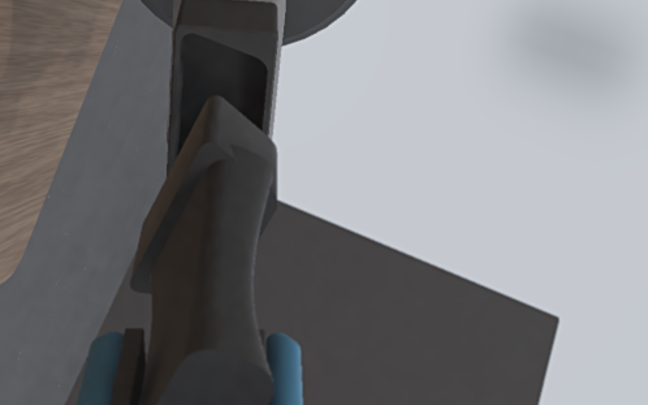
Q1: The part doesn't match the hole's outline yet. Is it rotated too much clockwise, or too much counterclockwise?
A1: It's rotated too much clockwise.
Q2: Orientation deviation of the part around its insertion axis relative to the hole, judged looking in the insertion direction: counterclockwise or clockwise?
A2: clockwise
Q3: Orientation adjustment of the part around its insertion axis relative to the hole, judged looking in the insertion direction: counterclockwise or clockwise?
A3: counterclockwise
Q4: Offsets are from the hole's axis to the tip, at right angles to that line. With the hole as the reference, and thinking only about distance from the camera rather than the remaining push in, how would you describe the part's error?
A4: Further from the camera than the target
